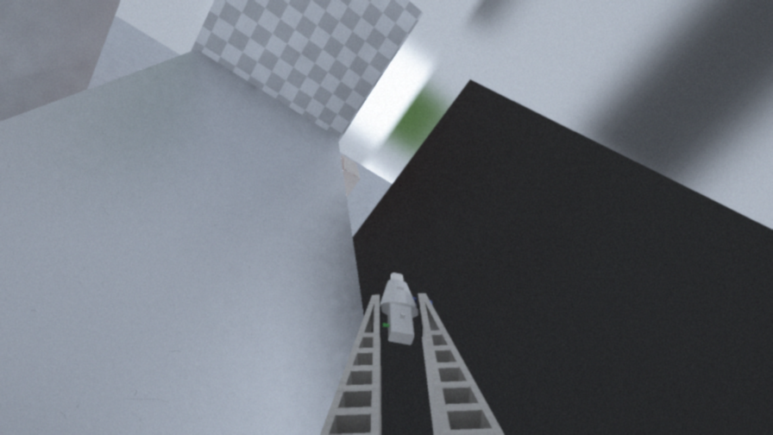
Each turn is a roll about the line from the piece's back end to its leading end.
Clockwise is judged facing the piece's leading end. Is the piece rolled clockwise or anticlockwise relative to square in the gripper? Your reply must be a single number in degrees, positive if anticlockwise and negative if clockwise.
15
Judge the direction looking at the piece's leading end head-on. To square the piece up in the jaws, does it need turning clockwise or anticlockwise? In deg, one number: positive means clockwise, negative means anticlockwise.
15
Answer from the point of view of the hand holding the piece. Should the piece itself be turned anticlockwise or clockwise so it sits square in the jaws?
Anticlockwise
